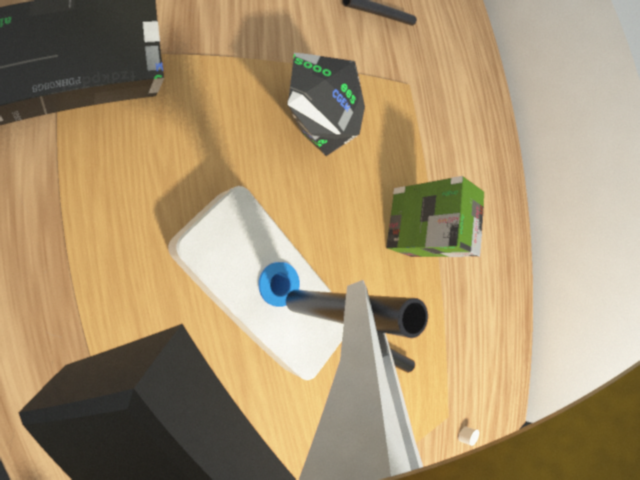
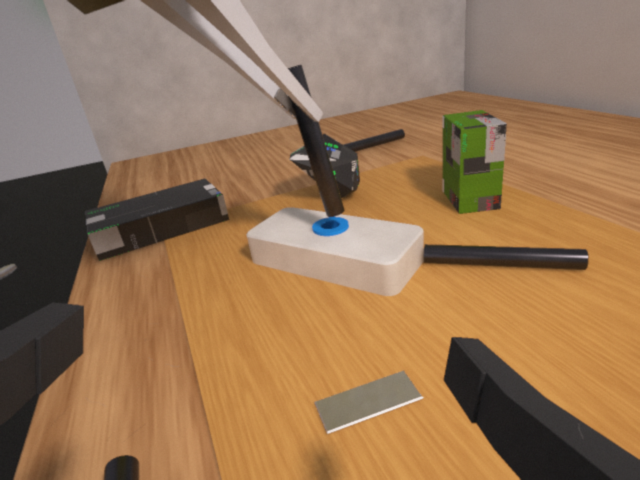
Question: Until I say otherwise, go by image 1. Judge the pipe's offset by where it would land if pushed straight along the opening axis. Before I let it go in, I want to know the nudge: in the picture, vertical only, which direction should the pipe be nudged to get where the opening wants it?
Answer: Up

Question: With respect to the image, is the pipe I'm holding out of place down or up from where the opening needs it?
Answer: down

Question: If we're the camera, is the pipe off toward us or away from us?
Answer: away from us

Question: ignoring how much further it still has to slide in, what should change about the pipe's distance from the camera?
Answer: make it closer

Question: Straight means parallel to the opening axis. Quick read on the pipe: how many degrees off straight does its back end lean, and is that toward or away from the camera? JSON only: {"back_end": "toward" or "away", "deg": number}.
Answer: {"back_end": "toward", "deg": 9}

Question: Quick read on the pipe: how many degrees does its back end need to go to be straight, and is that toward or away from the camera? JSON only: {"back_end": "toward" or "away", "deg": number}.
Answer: {"back_end": "away", "deg": 9}
